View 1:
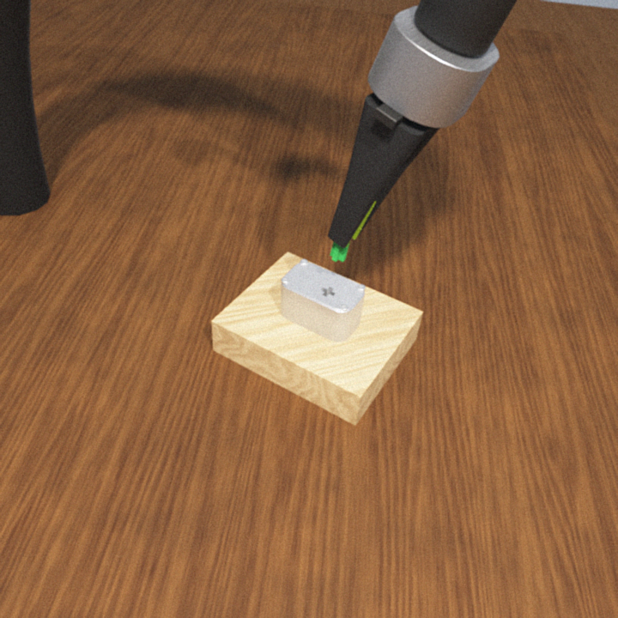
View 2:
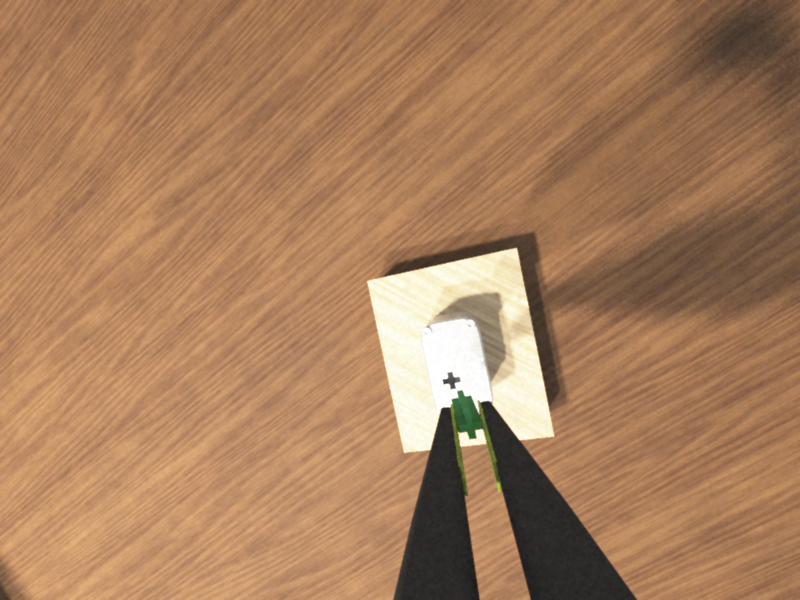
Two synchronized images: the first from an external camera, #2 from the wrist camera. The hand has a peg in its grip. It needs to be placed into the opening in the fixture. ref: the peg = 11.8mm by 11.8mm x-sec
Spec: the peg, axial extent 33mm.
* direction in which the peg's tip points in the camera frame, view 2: [0.05, -0.11, 0.99]
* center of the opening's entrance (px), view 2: (451, 380)
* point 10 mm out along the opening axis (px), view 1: (328, 282)
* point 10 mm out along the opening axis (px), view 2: (451, 385)
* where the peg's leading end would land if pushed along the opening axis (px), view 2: (461, 381)
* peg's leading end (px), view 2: (461, 399)
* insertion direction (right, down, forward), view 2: [0.19, -0.07, 0.98]
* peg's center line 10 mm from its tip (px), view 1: (340, 247)
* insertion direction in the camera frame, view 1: [-0.07, 0.73, 0.68]
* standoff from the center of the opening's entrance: 31.5 mm
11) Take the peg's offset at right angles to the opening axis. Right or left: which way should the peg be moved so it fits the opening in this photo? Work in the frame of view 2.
left
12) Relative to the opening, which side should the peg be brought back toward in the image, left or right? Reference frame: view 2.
Left
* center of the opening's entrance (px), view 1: (327, 291)
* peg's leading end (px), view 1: (337, 258)
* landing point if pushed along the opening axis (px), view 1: (333, 288)
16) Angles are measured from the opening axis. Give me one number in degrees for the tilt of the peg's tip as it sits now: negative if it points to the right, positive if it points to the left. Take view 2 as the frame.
+8°
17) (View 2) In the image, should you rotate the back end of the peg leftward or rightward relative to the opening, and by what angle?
Leftward, 8°
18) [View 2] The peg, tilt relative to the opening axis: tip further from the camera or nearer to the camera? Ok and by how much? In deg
2 degrees nearer
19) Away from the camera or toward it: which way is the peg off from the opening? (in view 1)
away
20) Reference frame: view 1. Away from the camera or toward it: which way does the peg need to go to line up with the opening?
toward
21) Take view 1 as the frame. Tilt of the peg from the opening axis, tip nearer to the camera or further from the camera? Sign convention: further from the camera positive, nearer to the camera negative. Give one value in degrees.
-5
